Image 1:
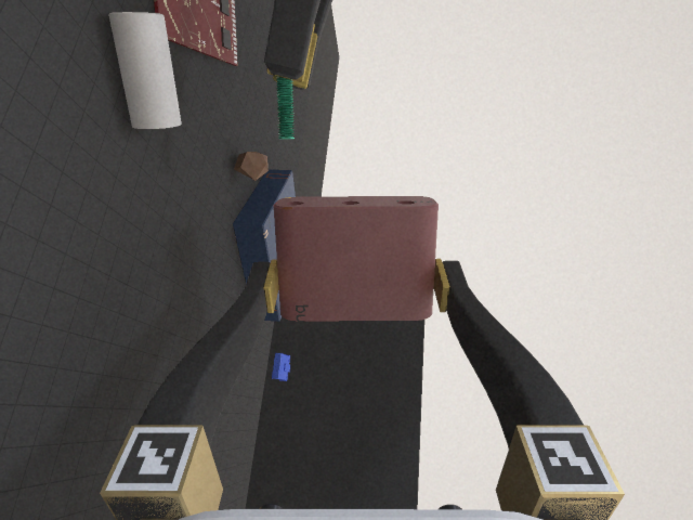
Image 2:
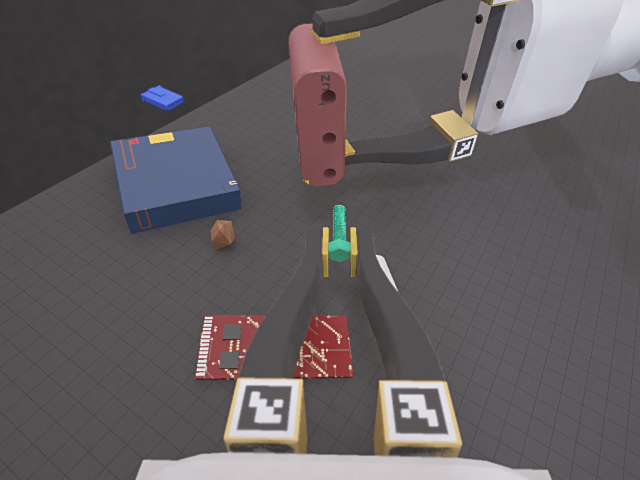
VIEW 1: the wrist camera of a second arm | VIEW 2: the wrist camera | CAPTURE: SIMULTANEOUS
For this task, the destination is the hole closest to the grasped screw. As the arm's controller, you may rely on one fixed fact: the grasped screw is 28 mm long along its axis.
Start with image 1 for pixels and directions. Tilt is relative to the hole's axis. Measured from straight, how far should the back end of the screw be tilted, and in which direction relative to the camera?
7°, toward the camera
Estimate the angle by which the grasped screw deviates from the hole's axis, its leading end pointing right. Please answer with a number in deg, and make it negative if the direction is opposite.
-1
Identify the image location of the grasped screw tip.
[286, 138]
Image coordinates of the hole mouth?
[295, 203]
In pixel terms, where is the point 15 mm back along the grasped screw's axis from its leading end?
[285, 95]
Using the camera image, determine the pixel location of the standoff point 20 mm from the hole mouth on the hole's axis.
[292, 150]
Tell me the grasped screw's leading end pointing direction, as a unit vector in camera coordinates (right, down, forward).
[0.01, 0.98, 0.20]
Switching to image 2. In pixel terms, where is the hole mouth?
[329, 173]
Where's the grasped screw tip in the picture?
[339, 208]
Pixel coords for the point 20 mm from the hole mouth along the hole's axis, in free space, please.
[334, 200]
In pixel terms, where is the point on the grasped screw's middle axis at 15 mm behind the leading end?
[339, 232]
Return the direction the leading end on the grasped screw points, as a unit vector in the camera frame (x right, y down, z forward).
[0.03, -0.76, 0.65]
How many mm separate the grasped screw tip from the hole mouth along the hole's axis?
24.1 mm
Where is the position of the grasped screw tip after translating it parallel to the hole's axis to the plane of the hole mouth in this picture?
[333, 175]
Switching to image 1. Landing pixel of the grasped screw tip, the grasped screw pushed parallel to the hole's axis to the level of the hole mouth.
[289, 204]
